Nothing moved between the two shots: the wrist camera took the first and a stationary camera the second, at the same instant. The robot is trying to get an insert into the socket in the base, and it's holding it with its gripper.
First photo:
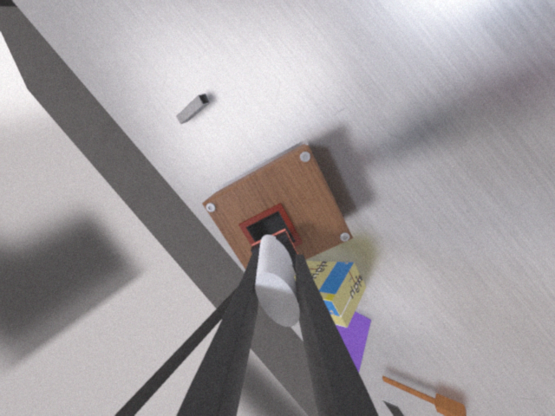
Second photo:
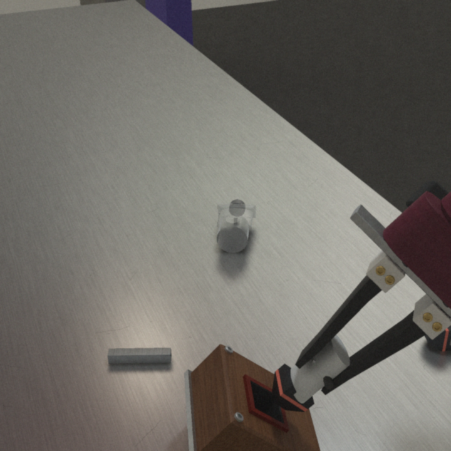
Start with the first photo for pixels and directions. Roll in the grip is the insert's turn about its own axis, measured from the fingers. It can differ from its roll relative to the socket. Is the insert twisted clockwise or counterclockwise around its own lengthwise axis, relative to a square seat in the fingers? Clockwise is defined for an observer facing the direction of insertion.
Counterclockwise
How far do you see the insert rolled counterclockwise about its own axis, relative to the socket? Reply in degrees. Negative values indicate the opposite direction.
-2
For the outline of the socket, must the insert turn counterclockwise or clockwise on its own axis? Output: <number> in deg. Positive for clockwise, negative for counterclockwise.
-2
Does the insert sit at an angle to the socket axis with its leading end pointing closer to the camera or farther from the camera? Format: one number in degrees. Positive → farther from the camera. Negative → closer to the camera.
1
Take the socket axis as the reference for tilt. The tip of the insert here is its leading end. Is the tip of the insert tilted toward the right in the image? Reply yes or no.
no
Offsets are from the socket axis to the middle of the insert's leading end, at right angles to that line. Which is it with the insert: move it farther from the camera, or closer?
Move it closer to the camera, 3.2 mm.
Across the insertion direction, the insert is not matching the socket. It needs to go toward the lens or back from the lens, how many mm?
Toward the lens, 3.2 mm.
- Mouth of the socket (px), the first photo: (270, 234)
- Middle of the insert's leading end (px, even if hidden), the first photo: (276, 244)
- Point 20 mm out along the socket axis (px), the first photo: (269, 246)
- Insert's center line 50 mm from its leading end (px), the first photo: (277, 288)
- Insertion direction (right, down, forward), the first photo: [0.02, -0.29, 0.96]
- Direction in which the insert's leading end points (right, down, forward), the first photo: [-0.02, -0.28, 0.96]
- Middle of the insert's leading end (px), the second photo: (278, 400)
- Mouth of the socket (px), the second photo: (267, 401)
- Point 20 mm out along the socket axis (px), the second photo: (285, 384)
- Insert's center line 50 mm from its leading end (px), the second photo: (330, 357)
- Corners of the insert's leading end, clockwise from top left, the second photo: (271, 391), (283, 398), (285, 410), (274, 402)
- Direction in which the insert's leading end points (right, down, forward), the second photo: [-0.67, 0.67, 0.33]
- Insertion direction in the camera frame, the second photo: [-0.64, 0.69, 0.35]
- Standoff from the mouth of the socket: 8.9 mm
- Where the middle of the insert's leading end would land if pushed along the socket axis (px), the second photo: (270, 408)
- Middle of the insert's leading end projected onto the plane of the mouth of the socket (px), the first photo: (276, 238)
